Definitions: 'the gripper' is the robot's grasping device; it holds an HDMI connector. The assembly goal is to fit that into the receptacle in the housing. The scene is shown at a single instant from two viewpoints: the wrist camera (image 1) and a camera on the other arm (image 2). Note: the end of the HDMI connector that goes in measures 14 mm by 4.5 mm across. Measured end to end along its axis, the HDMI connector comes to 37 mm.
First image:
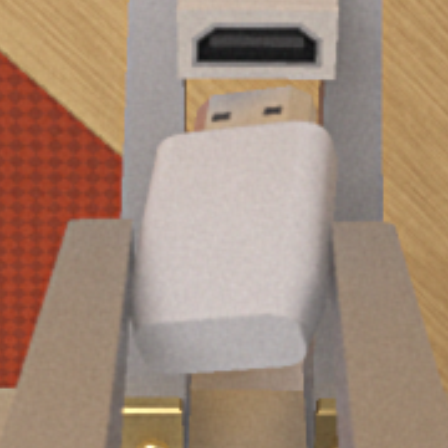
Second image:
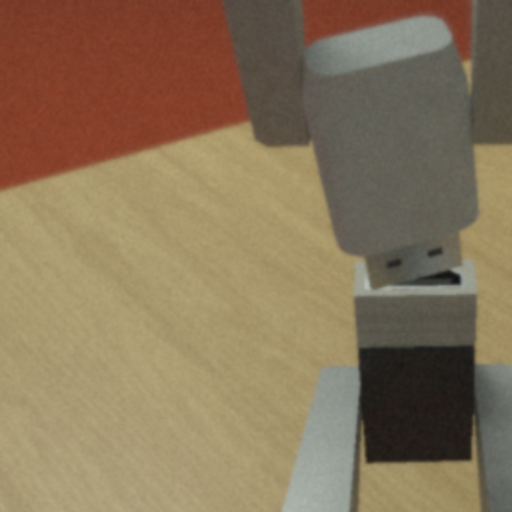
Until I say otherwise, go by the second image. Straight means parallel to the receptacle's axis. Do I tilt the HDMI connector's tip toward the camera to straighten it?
Yes.

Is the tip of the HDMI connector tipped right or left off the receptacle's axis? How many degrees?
6° right

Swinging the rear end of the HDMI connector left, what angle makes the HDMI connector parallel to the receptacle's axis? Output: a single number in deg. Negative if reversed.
-6

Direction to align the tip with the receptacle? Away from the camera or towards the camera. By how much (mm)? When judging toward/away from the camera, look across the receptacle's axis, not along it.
5.1 mm away

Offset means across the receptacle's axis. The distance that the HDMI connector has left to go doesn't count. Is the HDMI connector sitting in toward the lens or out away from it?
in

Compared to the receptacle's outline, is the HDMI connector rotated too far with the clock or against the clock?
against

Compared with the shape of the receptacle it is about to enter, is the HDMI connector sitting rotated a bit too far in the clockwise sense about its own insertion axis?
No

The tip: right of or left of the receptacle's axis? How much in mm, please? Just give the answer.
0.2 mm left
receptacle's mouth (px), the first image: (257, 45)
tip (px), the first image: (255, 103)
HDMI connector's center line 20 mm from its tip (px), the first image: (237, 225)
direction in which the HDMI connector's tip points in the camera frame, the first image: [0.11, -0.73, 0.68]
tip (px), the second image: (413, 269)
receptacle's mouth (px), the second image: (415, 277)
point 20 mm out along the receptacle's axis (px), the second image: (413, 161)
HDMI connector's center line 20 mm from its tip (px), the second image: (396, 159)
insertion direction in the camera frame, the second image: [-0.01, 0.77, 0.64]
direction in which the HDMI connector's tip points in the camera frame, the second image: [0.08, 0.65, 0.76]
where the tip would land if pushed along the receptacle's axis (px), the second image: (414, 296)
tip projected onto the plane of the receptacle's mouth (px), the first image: (254, 81)

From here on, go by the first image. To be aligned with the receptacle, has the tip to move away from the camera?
no

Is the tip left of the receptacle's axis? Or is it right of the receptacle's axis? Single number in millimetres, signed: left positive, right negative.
0.3
